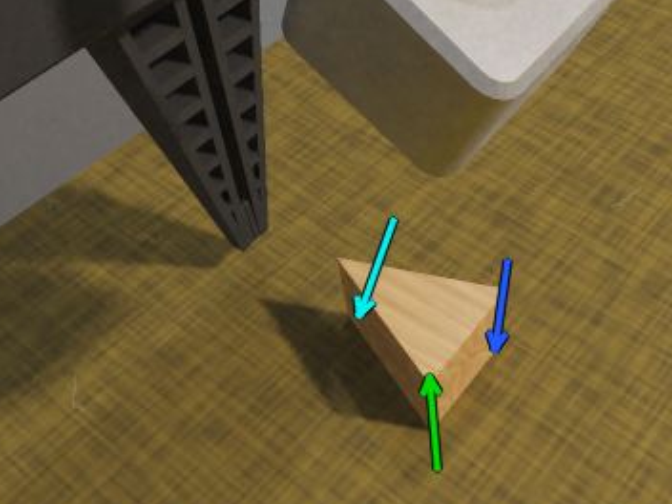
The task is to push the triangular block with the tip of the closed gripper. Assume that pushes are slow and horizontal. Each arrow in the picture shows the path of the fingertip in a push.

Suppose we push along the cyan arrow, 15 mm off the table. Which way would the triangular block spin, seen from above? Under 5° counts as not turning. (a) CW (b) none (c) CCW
c
